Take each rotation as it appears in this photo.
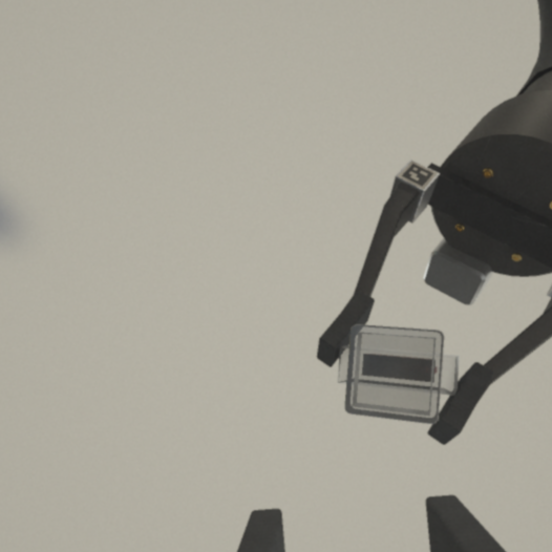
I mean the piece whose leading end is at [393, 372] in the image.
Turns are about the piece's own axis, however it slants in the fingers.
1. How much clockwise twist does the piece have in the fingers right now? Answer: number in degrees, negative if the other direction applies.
-28
